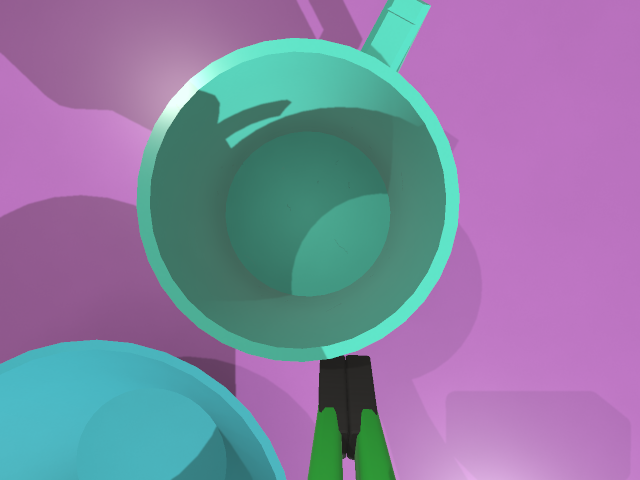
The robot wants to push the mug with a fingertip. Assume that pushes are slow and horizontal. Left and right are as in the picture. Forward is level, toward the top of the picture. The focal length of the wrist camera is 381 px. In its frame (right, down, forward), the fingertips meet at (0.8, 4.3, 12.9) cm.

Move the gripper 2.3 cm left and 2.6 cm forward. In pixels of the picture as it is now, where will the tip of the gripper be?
(274, 291)

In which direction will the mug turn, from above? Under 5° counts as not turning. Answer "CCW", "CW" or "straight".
CW
